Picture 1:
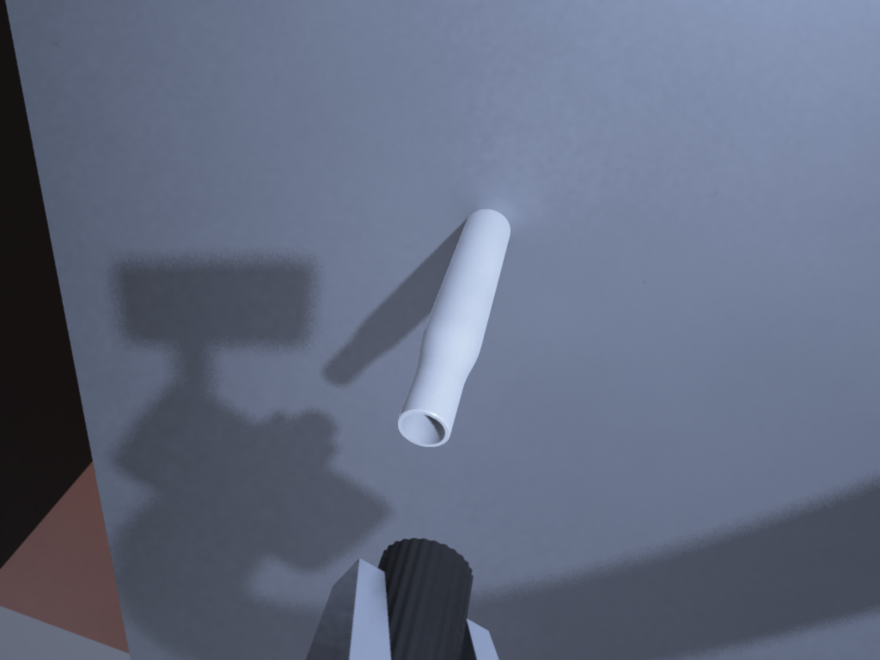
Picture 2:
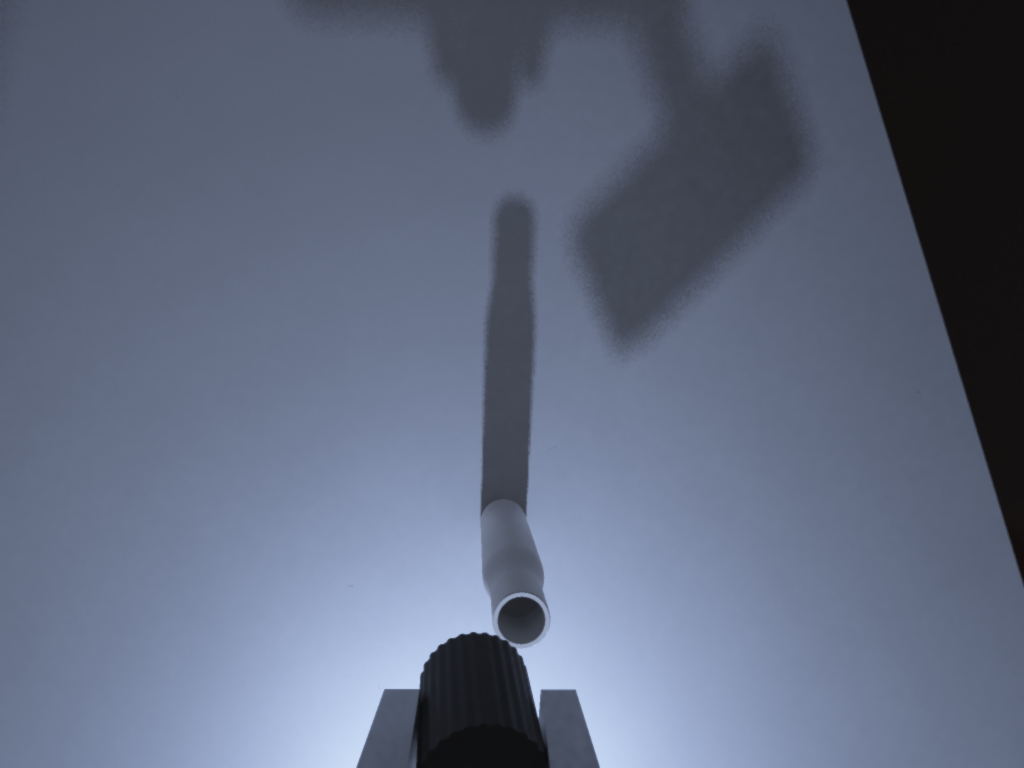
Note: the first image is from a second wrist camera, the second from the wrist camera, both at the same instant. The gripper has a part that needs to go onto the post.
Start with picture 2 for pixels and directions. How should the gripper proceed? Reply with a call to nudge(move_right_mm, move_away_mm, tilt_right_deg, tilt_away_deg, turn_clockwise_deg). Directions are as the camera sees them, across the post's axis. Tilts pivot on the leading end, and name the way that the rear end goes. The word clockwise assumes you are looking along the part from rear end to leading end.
nudge(10.8, 1.6, -3, -8, 0)
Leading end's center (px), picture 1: [426, 570]
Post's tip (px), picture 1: [423, 429]
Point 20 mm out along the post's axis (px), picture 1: [401, 497]
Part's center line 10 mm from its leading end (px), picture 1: [416, 614]
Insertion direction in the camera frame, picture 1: [0.22, -0.62, 0.75]
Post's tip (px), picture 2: [521, 620]
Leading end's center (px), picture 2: [474, 682]
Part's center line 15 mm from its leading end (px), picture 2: [479, 737]
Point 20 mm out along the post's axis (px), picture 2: [528, 657]
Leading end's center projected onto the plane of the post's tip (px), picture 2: [474, 618]
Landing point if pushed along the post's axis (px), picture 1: [456, 453]
